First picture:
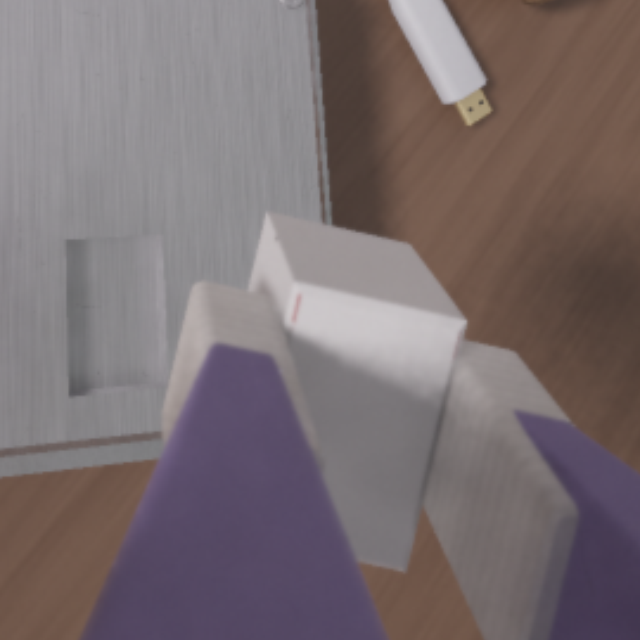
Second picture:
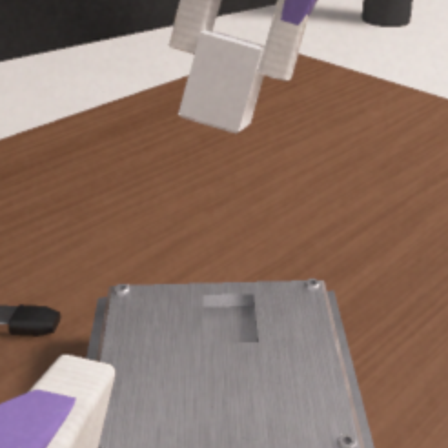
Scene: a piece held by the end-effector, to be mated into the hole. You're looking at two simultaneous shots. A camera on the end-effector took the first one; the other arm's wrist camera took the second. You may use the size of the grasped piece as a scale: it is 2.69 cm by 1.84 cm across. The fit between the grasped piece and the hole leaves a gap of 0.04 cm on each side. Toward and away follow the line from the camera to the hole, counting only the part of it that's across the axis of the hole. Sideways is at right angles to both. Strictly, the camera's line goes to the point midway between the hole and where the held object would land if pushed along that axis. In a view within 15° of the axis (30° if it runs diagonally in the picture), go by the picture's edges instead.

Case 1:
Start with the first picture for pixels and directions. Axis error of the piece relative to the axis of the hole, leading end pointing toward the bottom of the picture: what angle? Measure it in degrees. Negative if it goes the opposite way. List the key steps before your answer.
Leading end at (312, 329)
20 mm back along its center line: (340, 403)
If it were straight, that would be at (387, 349)
The difference has a component of 66.0 px toward the bottom of the picture
At about 9.79 px/mm, that's 66.0 / 9.79 = 6.7 mm
Its tail end leans asin(6.7 / 20) = 20° that way, so its leading end points toward the top of the picture
Final answer: -20
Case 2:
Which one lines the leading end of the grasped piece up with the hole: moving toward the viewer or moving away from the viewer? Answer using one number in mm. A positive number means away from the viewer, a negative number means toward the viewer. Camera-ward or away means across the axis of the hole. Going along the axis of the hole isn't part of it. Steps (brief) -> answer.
The first picture: leading end at (312, 329), hole at (116, 313)
The second picture: leading end at (215, 121), hole at (229, 317)
Let g be the gap along the axis, d the offset away from the first picture's camera, and s the offset downward in the first picture
s ≈ -6.4 mm
In the first picture it looks 23.7 mm out along the axis: 0.27 g + 0.96 d + 0.05 s = 23.7
In the second picture it looks 59.3 mm out along the axis: 0.78 g + 0.19 d + 0.59 s = 59.3
Solving: g = 80.3 mm, d = 2.4 mm
Final answer: -2.4
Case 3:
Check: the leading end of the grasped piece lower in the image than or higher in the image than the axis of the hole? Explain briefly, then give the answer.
Leading end at (312, 329), hole at (116, 313)
Gap along the axis ≈ 79.6 mm
Pushed straight in, it lands at (140, 283)
Its miss has a component of 35.5 px toward the top of the picture
Scale that way ≈ 5.57 px/mm
Offset = 35.5 / 5.57 = 6.4 mm
Final answer: Higher
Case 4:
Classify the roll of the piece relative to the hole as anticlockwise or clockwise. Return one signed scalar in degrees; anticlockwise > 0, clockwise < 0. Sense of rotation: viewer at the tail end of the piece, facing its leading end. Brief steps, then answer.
Across its leading end, its midline runs from (247, 314) to (376, 343)
Matched to the hole, that would run from (246, 329) to (378, 328)
So it's rolled about 13° clockwise
Final answer: -13
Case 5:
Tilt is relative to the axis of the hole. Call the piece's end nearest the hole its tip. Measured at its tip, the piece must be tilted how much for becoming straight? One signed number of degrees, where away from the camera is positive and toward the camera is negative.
-10°
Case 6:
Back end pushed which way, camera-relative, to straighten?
Away from the camera.
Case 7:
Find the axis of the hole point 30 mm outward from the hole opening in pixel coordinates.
(162, 330)
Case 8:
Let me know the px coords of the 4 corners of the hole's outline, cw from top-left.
(65, 239), (162, 234), (168, 387), (68, 397)
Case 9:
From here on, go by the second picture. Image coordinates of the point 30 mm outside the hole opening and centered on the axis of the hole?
(229, 247)
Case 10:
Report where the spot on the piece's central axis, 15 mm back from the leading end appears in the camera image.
(228, 74)
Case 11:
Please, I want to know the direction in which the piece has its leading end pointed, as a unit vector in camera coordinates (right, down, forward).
[-0.27, 0.95, 0.15]
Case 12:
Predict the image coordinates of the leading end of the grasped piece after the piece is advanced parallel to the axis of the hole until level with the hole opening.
(216, 327)
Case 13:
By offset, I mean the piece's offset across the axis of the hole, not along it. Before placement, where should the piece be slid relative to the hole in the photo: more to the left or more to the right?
It should be slid more to the right.
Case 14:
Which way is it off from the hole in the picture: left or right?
Left
